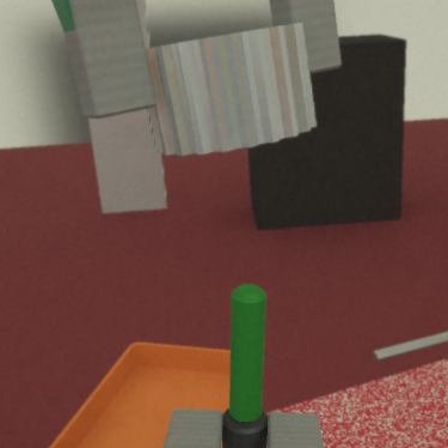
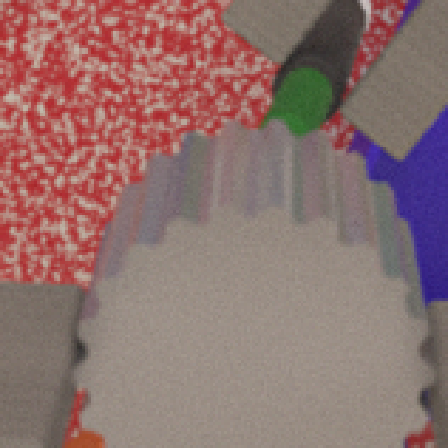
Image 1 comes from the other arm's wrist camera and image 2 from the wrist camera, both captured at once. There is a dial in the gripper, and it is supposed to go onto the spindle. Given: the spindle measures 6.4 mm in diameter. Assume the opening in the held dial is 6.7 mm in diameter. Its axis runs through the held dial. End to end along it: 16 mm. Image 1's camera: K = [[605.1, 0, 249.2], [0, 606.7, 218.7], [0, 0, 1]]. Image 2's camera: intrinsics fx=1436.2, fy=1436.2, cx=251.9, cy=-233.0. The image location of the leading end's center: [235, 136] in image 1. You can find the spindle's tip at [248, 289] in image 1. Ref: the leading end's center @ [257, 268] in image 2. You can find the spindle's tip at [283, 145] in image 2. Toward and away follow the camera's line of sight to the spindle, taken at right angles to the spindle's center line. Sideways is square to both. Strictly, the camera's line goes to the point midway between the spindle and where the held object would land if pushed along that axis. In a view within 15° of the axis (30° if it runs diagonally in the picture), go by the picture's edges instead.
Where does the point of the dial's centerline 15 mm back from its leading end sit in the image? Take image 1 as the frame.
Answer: [220, 44]
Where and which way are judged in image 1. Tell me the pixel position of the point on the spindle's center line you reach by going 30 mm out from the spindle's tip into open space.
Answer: [253, 124]
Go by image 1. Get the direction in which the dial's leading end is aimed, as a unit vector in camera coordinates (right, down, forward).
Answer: [0.16, 0.95, 0.28]
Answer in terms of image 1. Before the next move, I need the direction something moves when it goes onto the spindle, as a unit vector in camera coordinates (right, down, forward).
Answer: [-0.03, 0.93, 0.36]
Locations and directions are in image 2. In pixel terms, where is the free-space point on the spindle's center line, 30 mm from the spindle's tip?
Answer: [245, 231]
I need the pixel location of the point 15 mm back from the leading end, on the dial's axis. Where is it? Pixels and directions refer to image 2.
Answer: [253, 366]
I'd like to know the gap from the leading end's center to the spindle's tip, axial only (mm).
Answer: 27 mm
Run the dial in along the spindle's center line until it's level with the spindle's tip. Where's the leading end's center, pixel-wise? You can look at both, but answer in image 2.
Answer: [289, 184]
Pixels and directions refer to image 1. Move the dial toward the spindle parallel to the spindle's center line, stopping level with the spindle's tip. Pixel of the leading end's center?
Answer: [233, 281]
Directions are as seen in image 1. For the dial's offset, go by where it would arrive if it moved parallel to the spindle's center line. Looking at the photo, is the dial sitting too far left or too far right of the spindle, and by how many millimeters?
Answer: Too far left, 3 mm
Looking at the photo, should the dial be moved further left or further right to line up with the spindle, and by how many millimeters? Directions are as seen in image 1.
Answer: Further right, 3 mm
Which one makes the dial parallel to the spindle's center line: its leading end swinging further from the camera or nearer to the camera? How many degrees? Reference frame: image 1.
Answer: Further, 4 degrees
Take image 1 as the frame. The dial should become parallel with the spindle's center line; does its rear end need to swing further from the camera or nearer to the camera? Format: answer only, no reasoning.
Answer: Nearer
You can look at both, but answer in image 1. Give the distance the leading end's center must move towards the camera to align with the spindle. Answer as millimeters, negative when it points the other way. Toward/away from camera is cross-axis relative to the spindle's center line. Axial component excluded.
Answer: +3
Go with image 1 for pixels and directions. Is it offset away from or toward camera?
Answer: Away
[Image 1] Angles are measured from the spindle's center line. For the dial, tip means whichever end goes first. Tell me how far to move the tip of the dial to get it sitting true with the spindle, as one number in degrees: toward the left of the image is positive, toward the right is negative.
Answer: 11°
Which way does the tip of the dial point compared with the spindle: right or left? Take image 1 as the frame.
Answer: Right
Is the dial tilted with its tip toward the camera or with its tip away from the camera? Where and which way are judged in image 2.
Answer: It's tilted 7° with its tip toward the camera.
